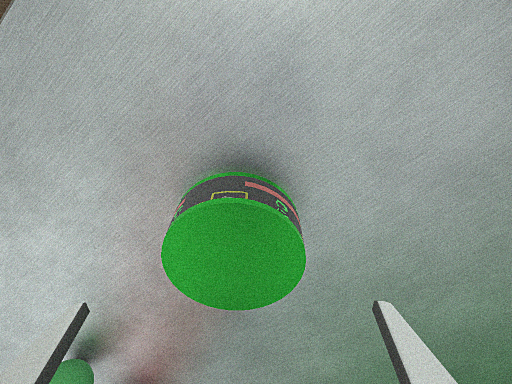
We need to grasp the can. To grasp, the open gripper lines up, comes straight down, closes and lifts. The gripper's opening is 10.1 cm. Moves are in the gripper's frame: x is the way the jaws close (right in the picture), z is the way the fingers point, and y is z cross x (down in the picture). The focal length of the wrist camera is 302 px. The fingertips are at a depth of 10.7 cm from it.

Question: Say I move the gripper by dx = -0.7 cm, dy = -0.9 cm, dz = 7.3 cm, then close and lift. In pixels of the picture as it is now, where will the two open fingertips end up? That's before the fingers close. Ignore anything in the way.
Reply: [135, 184] and [319, 181]

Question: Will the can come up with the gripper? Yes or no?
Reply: No

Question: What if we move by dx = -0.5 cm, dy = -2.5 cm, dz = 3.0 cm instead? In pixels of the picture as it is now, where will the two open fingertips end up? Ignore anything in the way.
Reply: [93, 202] and [347, 198]

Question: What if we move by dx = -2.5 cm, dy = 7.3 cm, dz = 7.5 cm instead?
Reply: [137, 286] and [283, 285]

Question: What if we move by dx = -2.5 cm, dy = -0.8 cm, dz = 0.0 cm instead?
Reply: [9, 292] and [301, 289]

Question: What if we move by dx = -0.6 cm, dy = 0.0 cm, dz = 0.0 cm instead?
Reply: [70, 306] and [354, 304]

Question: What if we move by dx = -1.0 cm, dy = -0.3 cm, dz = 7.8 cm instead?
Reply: [135, 189] and [311, 186]

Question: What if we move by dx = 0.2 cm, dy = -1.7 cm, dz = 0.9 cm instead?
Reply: [91, 253] and [378, 250]

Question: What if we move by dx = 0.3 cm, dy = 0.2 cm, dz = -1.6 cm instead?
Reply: [76, 353] and [398, 352]
